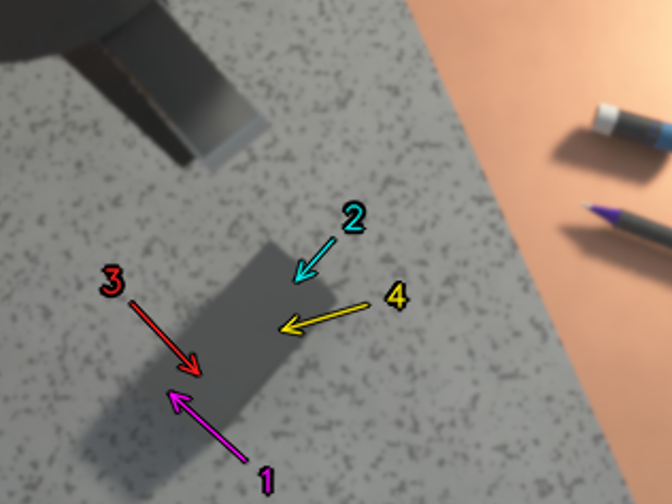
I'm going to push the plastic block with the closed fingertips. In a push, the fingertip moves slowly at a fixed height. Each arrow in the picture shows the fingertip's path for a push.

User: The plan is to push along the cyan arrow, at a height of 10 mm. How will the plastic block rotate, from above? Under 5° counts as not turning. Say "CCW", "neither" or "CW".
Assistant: neither
